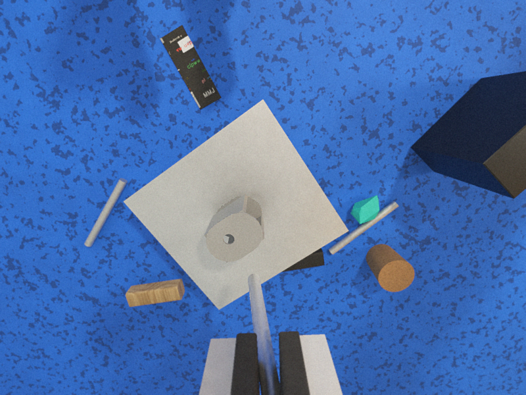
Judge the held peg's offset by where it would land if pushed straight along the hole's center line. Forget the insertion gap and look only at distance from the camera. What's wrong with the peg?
Too far from the camera.

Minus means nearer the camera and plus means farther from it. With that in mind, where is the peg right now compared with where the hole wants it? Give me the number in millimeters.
+10 mm

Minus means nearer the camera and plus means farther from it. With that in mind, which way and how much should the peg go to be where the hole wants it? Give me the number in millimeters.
-10 mm

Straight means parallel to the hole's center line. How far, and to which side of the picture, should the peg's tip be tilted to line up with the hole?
6° to the right

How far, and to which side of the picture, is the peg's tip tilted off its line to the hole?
6° to the left

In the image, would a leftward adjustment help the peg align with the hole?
Yes

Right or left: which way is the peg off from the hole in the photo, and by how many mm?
Right, 17 mm

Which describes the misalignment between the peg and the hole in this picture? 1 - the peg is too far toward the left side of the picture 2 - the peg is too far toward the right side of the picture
2

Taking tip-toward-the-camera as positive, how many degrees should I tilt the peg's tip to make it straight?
2 degrees

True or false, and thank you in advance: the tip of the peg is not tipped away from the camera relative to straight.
False

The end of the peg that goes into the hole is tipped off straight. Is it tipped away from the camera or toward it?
away
